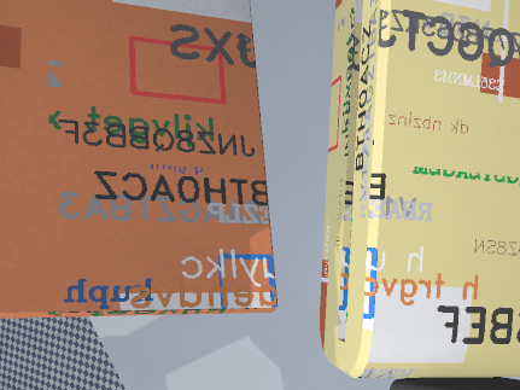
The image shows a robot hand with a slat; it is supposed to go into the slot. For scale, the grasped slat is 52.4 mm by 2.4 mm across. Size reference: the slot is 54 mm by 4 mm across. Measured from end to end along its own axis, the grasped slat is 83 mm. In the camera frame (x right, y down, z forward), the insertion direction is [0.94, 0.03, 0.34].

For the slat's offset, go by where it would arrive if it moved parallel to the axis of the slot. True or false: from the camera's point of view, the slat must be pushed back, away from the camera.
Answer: False
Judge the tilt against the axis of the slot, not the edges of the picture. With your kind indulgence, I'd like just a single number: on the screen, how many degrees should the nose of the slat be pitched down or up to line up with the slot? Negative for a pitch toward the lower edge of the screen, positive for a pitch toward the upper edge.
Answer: -2°
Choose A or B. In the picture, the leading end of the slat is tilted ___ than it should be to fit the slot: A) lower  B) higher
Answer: B
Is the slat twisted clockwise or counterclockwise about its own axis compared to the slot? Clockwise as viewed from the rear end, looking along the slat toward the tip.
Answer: Counterclockwise
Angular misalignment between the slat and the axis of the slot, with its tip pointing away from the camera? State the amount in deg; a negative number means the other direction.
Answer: 4
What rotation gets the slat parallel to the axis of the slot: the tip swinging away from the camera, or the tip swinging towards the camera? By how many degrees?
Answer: Towards, 4°
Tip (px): (260, 136)
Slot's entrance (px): (350, 161)
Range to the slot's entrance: 10.2 cm
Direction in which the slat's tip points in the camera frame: [0.92, -0.01, 0.40]
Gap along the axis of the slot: 13.2 mm
